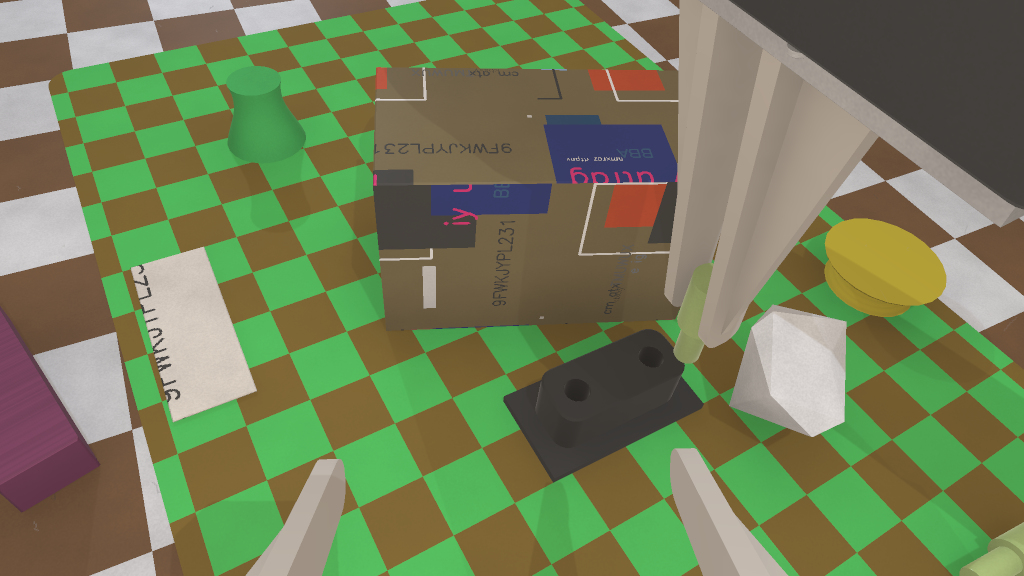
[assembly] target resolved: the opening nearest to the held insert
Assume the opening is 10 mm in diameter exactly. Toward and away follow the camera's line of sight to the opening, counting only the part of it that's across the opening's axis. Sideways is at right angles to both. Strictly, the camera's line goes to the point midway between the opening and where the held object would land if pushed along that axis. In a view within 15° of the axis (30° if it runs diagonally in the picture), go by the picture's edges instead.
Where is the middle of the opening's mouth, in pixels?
(651, 356)
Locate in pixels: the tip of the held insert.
(686, 353)
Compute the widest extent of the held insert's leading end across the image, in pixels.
25
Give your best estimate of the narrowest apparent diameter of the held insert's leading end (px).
19
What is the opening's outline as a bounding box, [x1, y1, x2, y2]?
[638, 346, 663, 367]
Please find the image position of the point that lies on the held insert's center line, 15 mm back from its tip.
(695, 329)
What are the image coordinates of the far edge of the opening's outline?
(655, 347)
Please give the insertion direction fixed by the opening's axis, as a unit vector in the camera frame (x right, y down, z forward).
[-0.08, 0.65, 0.76]
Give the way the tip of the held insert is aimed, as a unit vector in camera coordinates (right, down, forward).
[-0.04, 0.65, 0.76]
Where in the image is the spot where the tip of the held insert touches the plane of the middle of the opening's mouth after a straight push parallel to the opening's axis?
(677, 370)
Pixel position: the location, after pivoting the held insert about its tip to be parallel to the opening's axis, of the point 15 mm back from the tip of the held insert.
(697, 329)
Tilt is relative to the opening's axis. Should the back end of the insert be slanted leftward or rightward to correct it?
It should be slanted rightward.
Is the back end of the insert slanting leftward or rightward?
It slants leftward.
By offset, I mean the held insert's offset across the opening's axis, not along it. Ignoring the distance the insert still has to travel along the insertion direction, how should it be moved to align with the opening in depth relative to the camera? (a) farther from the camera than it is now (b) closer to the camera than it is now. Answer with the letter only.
a
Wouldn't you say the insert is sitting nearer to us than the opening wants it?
Yes
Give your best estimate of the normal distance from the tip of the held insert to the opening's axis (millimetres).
12
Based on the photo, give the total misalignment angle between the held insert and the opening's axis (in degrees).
2
